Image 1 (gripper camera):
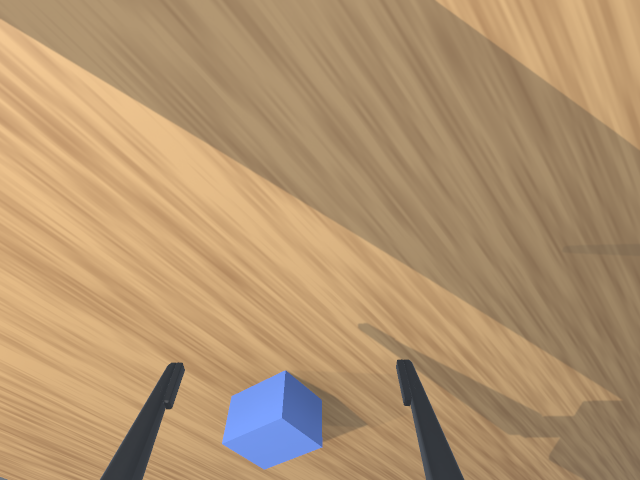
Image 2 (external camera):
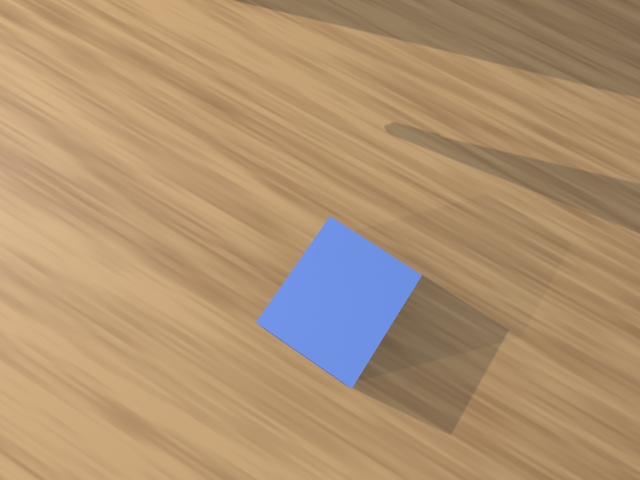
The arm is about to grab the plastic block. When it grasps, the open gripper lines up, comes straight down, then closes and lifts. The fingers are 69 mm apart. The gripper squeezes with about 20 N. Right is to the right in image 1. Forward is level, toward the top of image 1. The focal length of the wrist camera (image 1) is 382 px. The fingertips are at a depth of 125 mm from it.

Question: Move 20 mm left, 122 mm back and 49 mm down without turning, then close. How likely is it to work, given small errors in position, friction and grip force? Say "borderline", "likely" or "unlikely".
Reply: borderline
